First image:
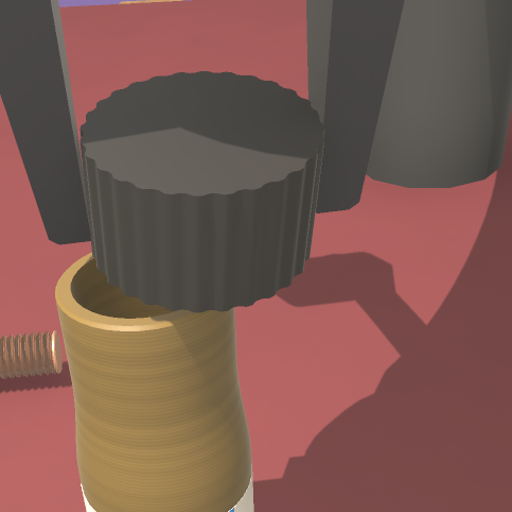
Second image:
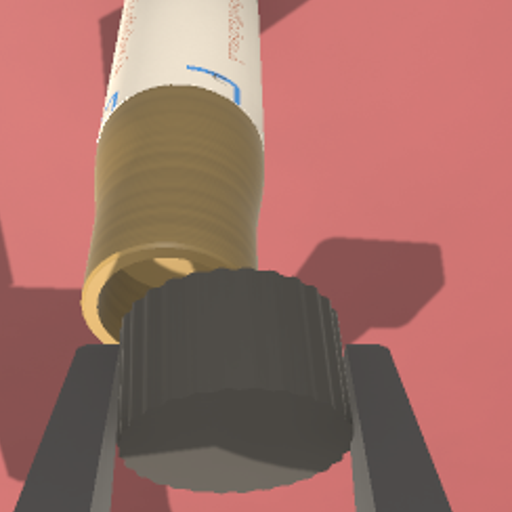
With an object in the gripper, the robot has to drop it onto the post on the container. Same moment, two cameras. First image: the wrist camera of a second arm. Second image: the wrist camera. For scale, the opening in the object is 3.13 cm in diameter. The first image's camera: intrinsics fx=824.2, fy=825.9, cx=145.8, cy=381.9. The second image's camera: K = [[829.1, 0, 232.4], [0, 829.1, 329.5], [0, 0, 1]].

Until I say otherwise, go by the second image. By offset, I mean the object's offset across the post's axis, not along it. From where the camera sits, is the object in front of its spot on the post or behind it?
in front
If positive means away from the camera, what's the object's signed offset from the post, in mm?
-1 mm
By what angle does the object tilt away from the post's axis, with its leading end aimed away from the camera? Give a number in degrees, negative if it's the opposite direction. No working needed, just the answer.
-9
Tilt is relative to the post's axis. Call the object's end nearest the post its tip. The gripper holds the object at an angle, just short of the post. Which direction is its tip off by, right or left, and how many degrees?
Left, 3 degrees
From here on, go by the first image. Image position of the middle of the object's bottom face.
(200, 240)
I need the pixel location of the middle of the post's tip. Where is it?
(143, 278)
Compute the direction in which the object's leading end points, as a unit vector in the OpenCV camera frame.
[0.04, 0.69, 0.72]
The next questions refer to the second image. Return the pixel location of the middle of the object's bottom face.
(229, 334)
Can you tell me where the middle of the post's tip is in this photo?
(170, 312)
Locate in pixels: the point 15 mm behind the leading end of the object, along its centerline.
(234, 417)
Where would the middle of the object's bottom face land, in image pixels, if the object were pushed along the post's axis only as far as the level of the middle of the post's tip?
(229, 310)
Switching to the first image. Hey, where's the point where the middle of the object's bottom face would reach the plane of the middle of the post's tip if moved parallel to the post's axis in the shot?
(202, 270)
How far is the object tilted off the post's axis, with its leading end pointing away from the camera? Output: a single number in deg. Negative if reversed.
9
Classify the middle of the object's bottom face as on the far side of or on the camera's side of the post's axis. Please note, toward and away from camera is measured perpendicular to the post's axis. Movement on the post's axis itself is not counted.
Far side
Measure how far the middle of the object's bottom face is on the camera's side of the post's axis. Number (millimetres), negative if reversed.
-1
